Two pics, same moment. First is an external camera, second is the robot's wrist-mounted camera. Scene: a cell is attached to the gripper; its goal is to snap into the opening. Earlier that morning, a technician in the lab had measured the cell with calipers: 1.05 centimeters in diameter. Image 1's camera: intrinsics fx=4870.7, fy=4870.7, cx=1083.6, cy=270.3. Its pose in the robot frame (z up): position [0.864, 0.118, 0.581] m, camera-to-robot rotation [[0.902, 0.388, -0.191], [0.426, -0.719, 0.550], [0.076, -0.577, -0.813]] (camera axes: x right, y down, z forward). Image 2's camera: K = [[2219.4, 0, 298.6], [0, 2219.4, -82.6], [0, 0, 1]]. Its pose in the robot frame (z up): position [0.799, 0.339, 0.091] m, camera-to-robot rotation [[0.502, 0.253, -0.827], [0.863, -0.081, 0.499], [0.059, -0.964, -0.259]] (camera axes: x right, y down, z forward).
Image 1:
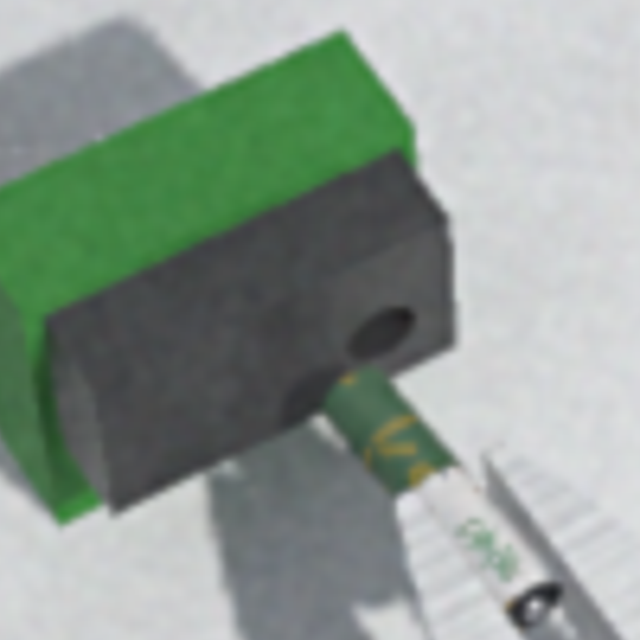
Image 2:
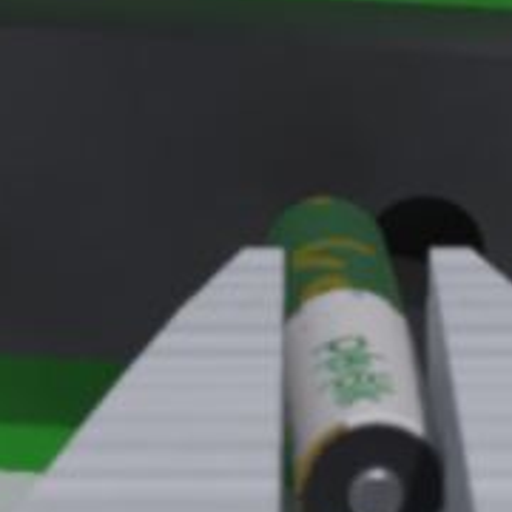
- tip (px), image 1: [353, 394]
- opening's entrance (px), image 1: [381, 333]
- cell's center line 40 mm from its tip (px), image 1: [516, 586]
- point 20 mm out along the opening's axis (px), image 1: [453, 435]
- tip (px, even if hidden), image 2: [324, 254]
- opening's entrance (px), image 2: [423, 252]
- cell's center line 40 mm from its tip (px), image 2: [369, 462]
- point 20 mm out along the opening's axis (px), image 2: [436, 352]
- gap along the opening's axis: 9 mm
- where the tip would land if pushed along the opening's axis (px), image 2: [323, 214]
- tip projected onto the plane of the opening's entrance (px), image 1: [321, 349]
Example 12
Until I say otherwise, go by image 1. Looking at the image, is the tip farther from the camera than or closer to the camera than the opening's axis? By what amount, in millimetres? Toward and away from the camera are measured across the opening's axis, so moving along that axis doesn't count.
closer, 6 mm
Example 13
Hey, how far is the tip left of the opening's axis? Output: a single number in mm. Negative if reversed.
8
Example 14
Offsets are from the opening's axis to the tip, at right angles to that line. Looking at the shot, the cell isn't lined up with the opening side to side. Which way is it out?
Left
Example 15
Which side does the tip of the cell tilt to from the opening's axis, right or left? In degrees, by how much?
left, 4°
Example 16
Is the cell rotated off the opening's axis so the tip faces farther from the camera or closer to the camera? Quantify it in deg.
farther, 2°
